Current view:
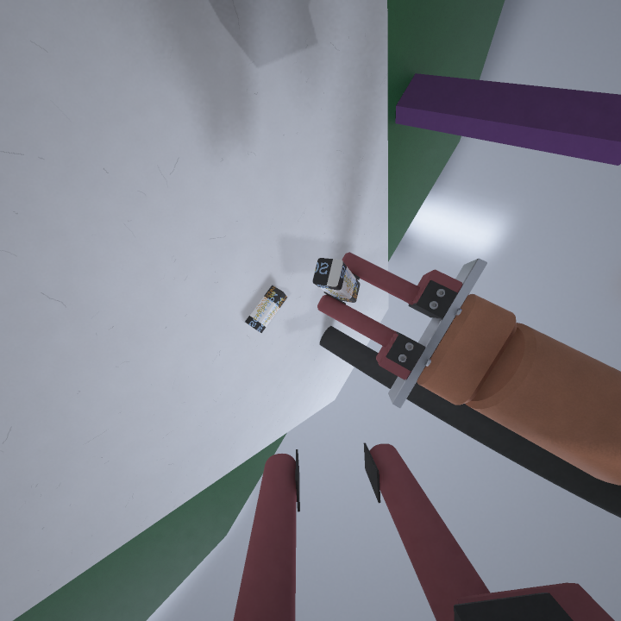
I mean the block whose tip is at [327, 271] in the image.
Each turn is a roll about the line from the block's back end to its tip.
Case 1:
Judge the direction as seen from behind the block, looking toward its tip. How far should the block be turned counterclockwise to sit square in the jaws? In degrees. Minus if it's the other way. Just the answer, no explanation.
+17.0
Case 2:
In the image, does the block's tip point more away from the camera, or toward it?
toward
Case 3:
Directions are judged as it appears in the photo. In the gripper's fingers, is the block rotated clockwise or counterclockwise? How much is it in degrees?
17.0° counterclockwise
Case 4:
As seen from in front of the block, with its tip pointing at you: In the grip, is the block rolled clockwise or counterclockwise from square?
counterclockwise
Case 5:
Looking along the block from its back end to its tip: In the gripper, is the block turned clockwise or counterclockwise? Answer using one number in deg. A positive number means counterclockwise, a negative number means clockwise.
-17.0
